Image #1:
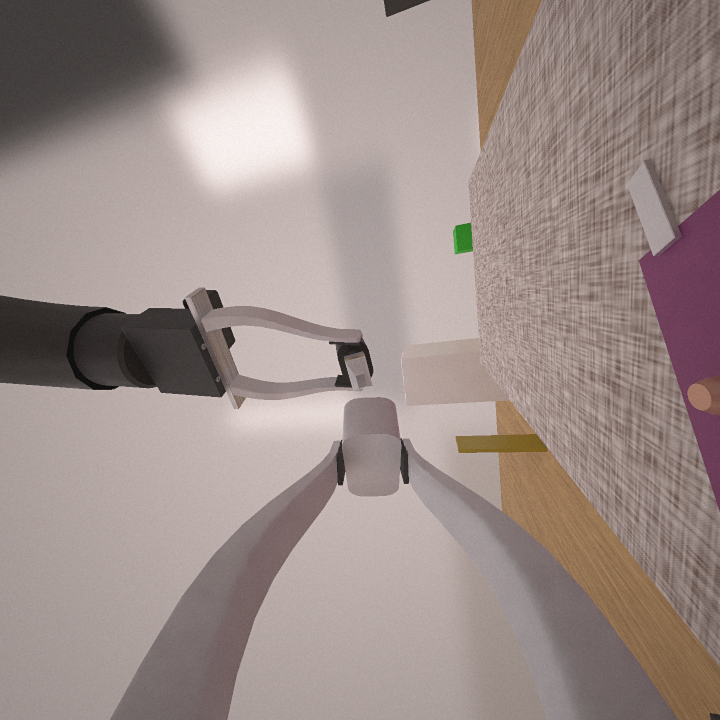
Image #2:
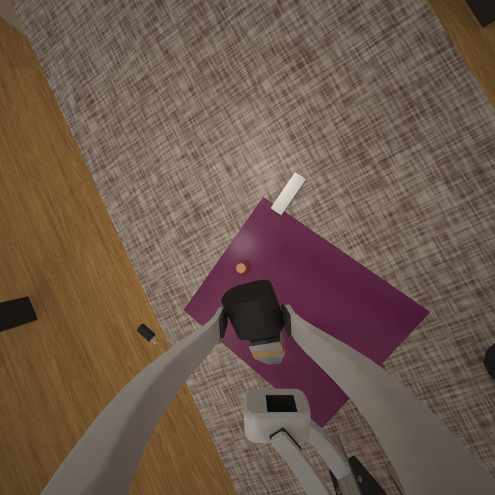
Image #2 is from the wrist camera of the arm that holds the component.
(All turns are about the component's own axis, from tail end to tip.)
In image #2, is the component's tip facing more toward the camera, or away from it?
away
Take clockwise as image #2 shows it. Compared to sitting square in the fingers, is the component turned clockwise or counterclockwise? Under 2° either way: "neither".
clockwise
